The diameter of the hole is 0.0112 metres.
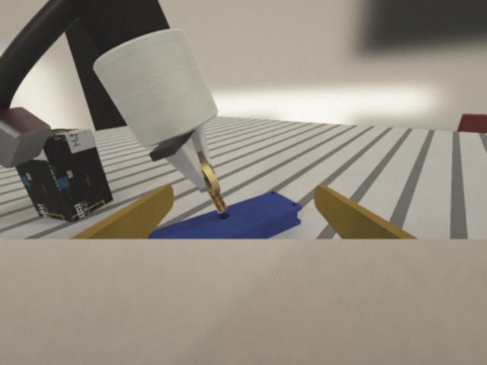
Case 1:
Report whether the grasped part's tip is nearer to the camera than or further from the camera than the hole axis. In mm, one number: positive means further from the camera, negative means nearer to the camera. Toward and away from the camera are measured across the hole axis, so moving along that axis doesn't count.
-3.2
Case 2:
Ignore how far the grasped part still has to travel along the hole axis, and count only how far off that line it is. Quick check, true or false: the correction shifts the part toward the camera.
False
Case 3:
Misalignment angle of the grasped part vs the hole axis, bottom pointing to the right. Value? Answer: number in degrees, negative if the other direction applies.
19
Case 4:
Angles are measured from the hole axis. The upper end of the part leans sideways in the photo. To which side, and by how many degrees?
Left, 19°
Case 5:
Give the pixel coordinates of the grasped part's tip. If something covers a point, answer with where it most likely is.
[222, 209]
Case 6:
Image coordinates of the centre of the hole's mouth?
[223, 215]
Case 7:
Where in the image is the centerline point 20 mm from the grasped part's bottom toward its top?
[213, 192]
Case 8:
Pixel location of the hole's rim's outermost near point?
[223, 219]
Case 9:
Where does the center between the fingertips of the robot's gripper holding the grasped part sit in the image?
[208, 182]
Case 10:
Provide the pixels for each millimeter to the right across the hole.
1.1
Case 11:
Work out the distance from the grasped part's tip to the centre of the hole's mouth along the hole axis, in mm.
8.9 mm
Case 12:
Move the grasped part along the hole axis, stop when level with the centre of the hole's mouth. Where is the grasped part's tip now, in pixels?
[223, 217]
